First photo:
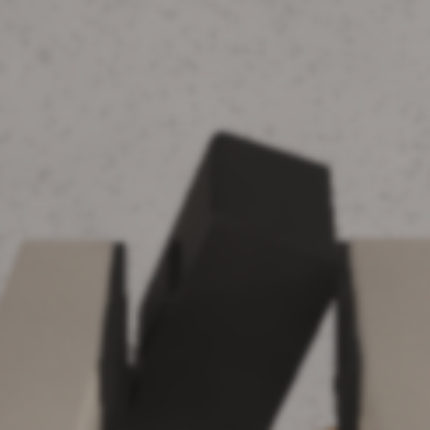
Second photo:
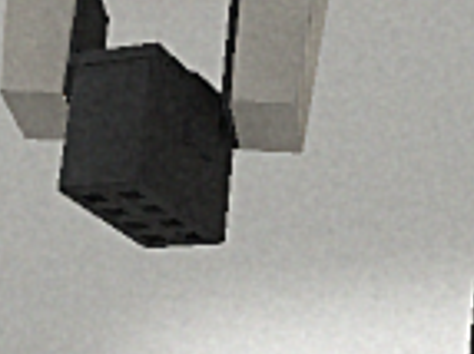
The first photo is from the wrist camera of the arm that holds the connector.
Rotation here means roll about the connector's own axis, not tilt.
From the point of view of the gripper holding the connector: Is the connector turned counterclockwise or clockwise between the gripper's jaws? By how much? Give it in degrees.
Clockwise, 21°

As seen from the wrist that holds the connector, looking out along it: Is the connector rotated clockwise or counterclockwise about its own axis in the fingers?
Clockwise
